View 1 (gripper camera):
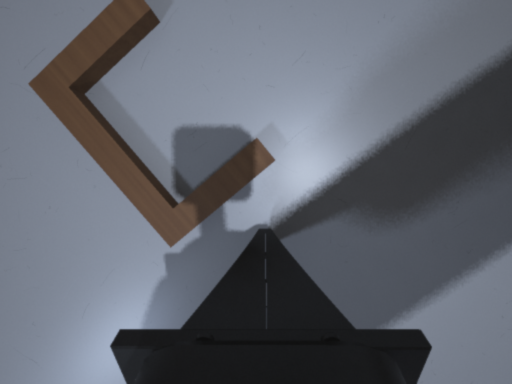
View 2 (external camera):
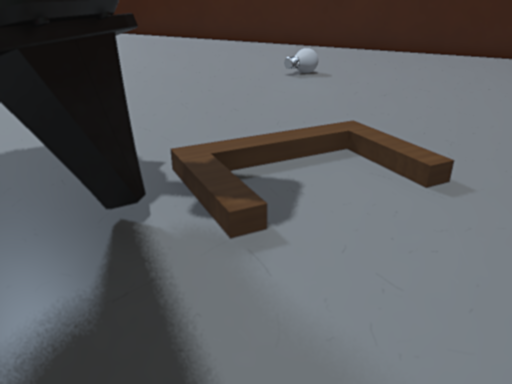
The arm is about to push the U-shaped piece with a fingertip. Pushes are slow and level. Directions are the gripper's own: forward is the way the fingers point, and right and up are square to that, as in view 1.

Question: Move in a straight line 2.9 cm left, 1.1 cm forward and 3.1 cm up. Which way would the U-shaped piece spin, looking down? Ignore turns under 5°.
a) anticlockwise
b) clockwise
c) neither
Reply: c

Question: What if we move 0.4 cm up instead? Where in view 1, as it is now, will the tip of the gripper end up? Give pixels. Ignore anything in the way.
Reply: (265, 233)

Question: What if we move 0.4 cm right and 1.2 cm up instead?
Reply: (271, 219)
